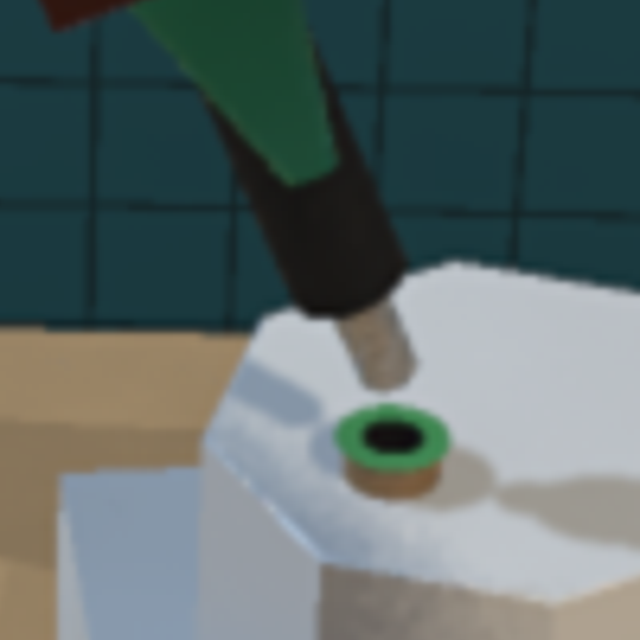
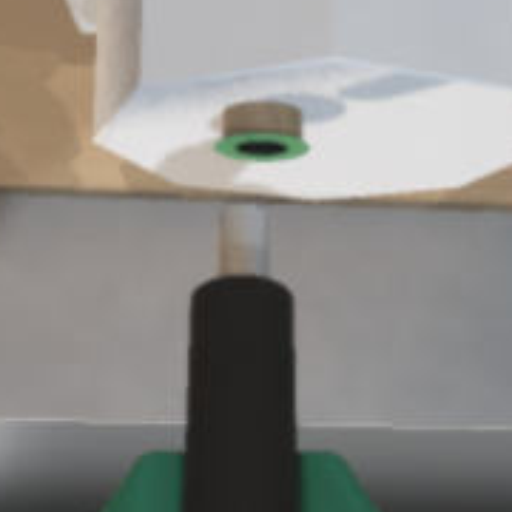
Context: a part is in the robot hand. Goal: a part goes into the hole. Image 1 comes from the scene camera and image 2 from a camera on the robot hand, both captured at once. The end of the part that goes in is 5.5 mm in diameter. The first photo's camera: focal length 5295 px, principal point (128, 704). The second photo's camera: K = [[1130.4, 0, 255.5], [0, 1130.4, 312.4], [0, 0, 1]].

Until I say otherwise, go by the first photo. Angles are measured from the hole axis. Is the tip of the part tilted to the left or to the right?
The tip is tilted to the right.
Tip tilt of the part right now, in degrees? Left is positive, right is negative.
-22°
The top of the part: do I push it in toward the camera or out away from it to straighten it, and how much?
Out away from the camera, 3 degrees
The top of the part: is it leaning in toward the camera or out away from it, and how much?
In toward the camera, 3 degrees
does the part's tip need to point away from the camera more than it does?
no
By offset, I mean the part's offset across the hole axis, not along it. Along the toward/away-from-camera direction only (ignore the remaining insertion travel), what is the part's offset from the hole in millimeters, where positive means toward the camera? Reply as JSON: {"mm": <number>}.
{"mm": 2.1}
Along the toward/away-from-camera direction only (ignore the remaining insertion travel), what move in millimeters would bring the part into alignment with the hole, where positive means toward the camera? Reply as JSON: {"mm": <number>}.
{"mm": -2.1}
